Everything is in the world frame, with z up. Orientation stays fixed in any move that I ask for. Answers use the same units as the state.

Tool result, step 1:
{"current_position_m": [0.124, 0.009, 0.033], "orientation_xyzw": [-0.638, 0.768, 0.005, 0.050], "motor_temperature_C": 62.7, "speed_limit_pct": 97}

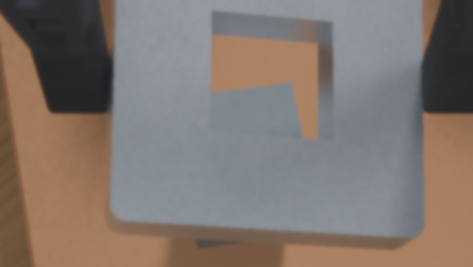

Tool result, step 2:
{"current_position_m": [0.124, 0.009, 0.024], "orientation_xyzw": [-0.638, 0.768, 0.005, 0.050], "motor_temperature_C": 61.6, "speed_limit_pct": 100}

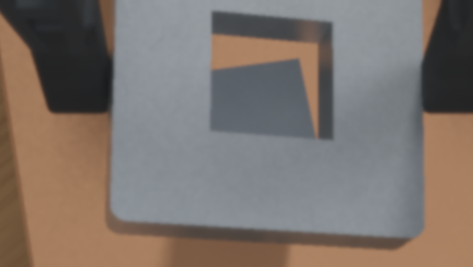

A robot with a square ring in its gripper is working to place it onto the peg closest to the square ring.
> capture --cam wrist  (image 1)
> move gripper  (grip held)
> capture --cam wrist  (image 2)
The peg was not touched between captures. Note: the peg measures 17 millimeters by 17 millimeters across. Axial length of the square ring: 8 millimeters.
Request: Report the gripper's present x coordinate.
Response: 0.124 m

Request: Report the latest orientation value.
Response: [-0.638, 0.768, 0.005, 0.050]
